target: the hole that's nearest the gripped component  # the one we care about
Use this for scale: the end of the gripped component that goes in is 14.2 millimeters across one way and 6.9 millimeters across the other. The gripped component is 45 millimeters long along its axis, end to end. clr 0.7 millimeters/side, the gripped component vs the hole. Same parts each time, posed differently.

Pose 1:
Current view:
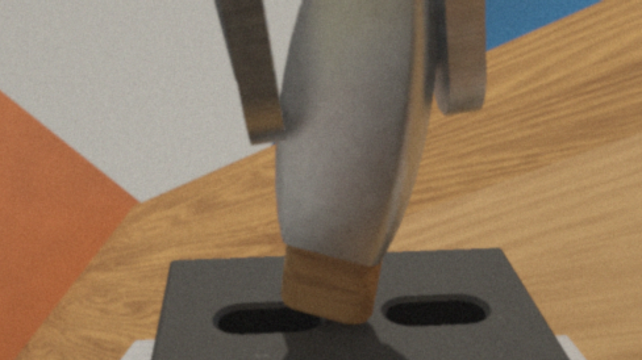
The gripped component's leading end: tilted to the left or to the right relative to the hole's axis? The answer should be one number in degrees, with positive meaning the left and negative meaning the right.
8
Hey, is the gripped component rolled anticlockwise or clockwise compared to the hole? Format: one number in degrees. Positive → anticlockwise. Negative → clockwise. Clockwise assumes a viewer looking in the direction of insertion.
-22
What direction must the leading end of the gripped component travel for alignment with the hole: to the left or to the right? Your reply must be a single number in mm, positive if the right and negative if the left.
-9

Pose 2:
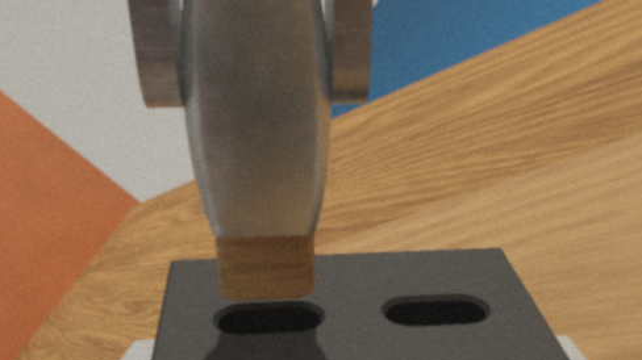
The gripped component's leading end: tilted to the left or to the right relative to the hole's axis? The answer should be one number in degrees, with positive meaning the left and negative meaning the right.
0
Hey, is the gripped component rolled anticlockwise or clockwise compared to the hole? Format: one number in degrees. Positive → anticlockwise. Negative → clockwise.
0
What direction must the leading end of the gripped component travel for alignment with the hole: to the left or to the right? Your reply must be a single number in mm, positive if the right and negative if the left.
0

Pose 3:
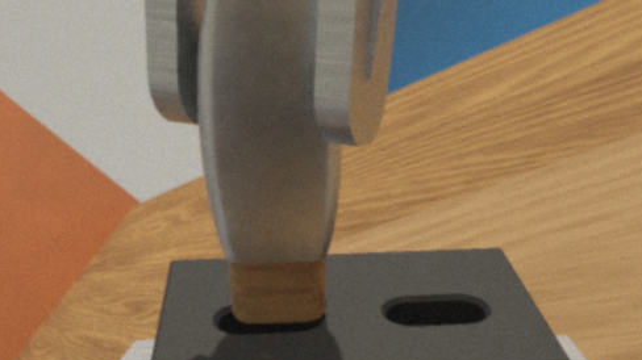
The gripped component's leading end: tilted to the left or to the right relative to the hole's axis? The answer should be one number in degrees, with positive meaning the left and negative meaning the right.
0
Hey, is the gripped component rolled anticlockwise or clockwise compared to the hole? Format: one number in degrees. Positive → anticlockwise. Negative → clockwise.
-1
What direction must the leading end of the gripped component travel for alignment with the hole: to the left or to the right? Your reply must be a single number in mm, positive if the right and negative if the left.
-2

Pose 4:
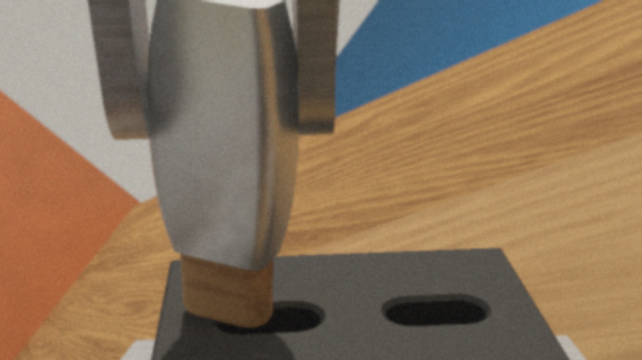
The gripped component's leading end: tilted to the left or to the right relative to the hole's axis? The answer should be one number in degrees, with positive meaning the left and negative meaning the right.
3
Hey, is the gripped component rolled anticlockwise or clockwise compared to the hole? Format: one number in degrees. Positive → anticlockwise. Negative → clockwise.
-25
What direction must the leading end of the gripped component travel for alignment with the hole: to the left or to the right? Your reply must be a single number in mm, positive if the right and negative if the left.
6

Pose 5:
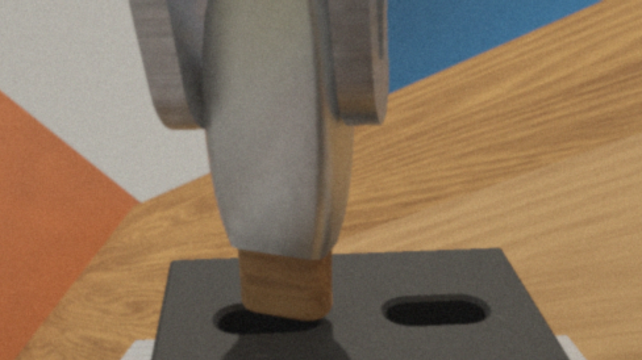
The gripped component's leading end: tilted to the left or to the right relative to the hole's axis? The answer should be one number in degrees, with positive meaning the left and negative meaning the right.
0
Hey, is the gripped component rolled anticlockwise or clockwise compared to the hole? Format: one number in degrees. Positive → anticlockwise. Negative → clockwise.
-24
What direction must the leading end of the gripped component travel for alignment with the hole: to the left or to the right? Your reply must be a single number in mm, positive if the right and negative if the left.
-3

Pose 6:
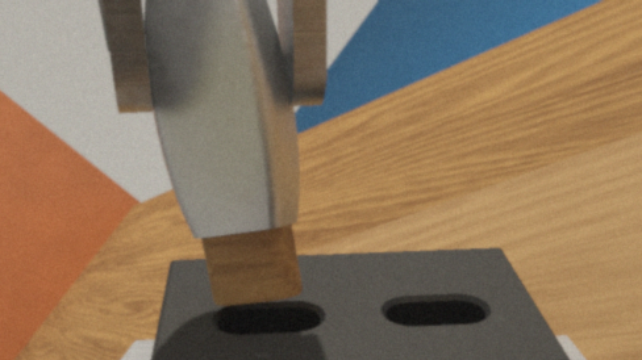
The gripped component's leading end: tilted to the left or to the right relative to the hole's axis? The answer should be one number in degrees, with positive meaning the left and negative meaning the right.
-7
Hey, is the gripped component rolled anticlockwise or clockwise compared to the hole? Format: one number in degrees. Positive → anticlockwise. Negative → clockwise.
-23
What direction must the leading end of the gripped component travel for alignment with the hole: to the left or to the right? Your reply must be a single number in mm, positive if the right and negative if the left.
1
